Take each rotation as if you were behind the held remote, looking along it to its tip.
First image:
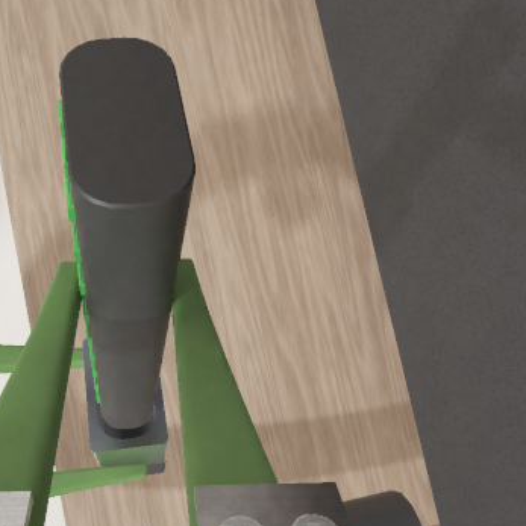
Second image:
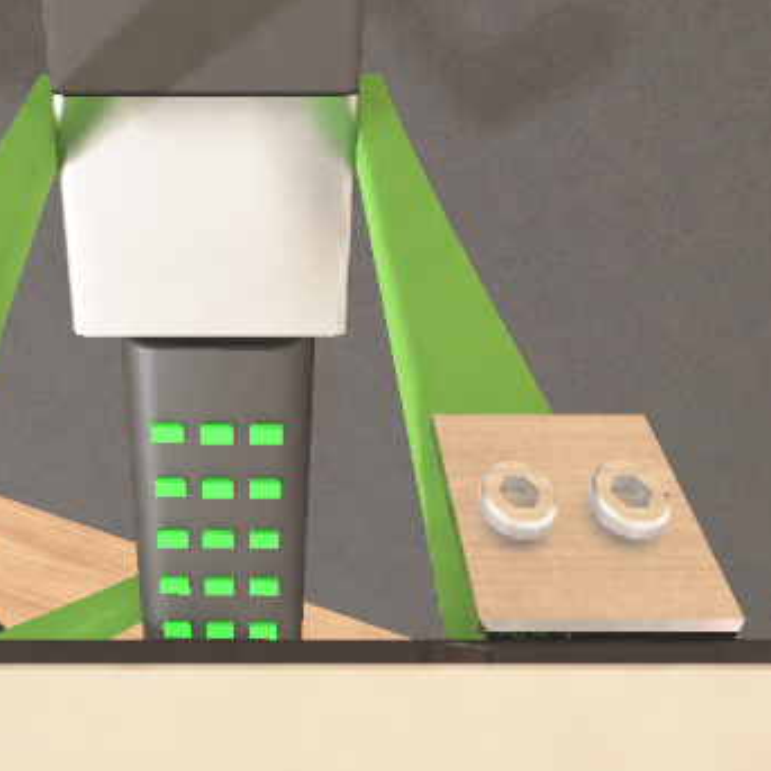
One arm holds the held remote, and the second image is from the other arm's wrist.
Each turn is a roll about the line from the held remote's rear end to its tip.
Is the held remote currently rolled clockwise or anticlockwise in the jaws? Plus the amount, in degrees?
anticlockwise, 6 degrees
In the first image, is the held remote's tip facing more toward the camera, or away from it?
away
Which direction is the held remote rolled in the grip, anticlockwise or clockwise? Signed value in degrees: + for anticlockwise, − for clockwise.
6
